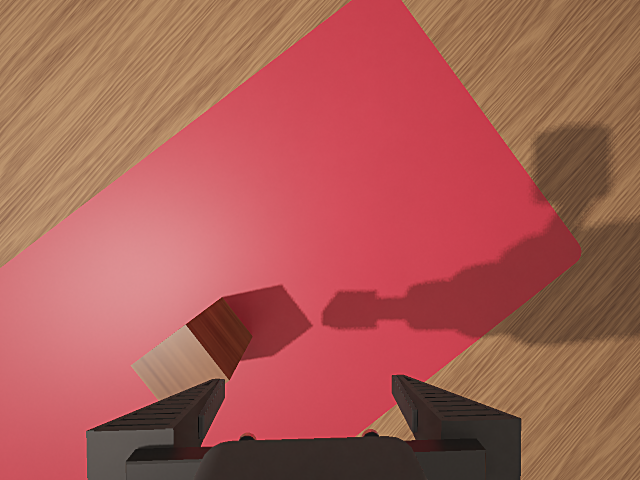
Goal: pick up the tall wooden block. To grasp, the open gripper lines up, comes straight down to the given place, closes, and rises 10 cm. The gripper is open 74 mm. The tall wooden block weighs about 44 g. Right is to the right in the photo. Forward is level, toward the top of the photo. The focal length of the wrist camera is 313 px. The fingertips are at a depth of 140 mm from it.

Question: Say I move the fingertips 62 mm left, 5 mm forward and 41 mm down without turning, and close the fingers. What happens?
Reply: It's held firmly, and lifts cleanly.
